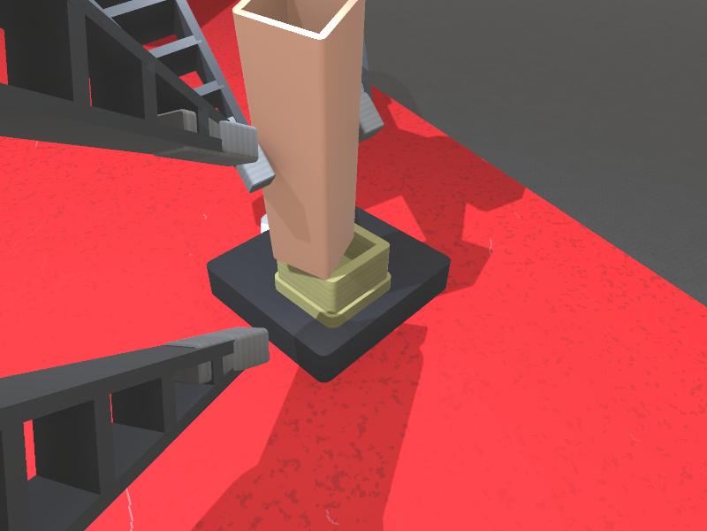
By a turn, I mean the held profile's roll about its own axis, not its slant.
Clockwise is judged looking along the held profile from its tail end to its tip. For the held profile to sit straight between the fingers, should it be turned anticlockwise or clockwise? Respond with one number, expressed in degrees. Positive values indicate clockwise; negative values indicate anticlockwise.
30

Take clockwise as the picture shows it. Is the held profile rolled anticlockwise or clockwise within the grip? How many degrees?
Anticlockwise, 30 degrees

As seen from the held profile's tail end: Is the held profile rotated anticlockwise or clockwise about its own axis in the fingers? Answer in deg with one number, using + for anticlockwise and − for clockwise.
30
